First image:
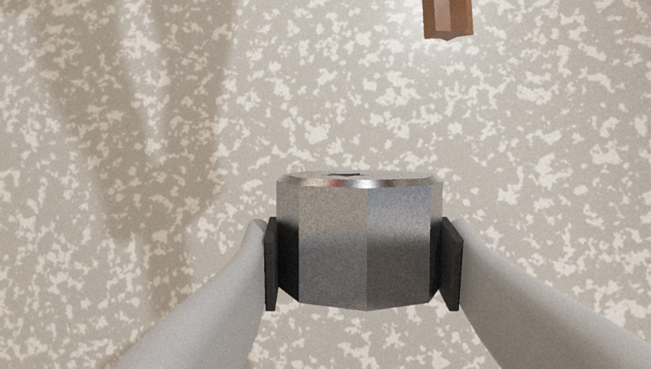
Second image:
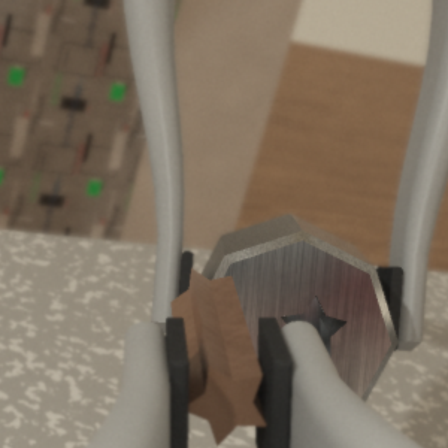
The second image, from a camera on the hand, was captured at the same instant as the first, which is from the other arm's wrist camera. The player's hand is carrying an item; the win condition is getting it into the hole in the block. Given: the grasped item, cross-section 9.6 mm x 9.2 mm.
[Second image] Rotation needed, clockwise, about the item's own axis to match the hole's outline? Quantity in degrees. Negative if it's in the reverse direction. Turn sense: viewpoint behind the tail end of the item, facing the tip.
28
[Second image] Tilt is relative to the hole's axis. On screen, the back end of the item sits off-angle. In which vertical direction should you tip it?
Up
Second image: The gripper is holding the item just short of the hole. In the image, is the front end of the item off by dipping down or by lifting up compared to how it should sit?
up
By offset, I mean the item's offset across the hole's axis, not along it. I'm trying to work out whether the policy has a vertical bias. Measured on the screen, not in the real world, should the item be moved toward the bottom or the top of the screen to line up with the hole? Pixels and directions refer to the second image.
Bottom
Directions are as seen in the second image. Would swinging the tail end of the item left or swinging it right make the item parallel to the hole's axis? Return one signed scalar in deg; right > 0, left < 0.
-3
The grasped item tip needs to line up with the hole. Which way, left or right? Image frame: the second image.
Right
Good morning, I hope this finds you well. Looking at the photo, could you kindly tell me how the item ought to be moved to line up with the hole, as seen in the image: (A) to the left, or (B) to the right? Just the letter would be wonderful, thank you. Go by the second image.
B
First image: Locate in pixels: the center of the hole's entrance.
(345,174)
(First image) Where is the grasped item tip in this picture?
(449,34)
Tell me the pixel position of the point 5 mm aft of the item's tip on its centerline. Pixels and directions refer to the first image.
(448,9)
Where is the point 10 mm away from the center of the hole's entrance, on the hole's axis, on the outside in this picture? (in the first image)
(345,128)
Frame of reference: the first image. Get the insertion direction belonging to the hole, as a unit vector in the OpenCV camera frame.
[0.00, 1.00, 0.07]
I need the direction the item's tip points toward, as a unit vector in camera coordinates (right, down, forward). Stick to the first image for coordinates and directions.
[0.05, 1.00, -0.02]
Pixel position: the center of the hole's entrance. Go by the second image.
(313,329)
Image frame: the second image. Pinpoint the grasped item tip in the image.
(205,298)
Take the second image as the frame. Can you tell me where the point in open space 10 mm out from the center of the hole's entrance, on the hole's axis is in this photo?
(319,344)
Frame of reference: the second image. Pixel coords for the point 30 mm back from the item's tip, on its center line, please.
(220,372)
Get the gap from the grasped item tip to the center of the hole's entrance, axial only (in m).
0.028 m
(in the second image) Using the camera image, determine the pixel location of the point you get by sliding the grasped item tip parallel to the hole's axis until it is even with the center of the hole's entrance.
(203,264)
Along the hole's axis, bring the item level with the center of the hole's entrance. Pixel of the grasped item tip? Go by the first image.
(447,178)
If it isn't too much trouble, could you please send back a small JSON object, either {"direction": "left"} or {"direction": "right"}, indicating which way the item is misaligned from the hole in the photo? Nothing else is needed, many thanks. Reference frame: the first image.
{"direction": "right"}
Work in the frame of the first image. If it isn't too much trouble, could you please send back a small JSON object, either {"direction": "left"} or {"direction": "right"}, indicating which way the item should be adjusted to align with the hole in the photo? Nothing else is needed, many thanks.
{"direction": "left"}
